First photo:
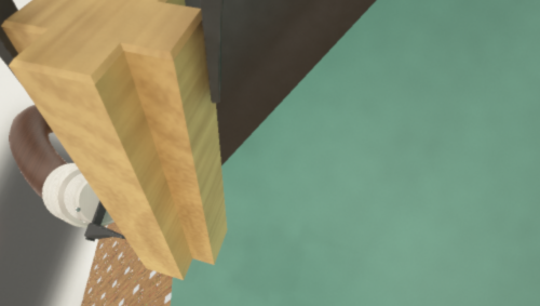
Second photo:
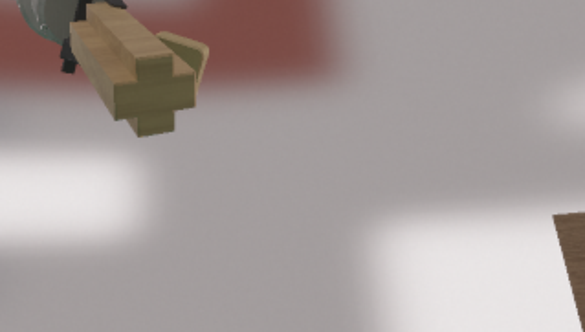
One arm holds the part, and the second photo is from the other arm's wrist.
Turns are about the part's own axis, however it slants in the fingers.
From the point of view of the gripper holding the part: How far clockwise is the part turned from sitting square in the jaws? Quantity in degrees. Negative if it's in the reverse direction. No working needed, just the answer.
+17
